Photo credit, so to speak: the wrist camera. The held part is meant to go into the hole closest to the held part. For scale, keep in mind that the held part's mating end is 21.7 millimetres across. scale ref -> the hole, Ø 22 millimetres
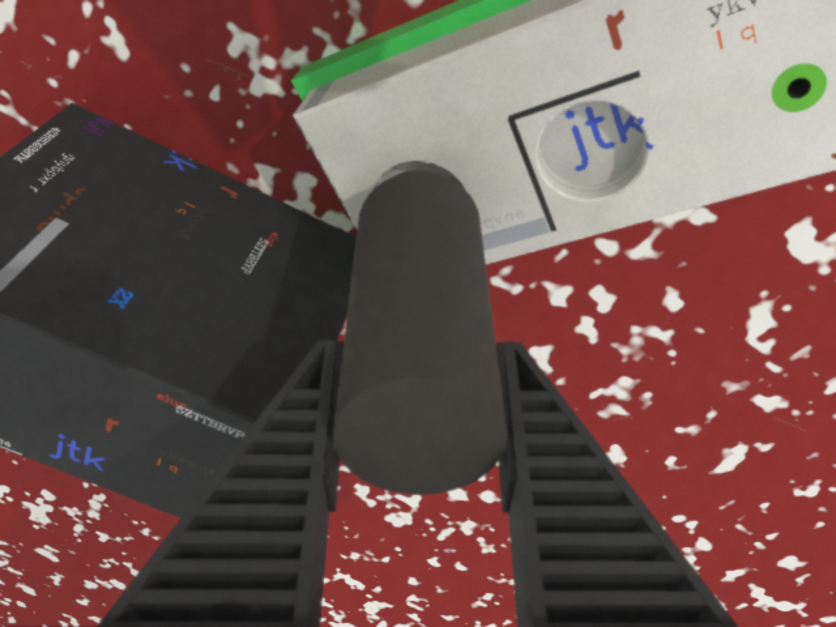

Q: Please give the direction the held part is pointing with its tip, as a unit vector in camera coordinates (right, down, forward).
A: [-0.01, -0.63, 0.77]
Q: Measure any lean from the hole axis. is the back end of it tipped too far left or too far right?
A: right
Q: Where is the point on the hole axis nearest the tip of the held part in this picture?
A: (418, 214)
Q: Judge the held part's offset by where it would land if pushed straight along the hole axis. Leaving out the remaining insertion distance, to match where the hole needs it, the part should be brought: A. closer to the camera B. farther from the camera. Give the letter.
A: B
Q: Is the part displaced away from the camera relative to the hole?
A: No
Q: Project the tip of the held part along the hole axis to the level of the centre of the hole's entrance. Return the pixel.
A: (421, 203)
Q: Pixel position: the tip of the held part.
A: (419, 211)
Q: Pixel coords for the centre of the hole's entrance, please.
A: (420, 206)
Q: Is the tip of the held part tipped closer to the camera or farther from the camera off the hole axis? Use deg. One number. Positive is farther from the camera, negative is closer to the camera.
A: 3
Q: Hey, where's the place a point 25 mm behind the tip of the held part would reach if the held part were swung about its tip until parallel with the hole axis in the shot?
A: (397, 276)
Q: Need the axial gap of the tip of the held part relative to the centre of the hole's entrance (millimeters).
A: 3.5
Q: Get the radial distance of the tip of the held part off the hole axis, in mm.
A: 1.0
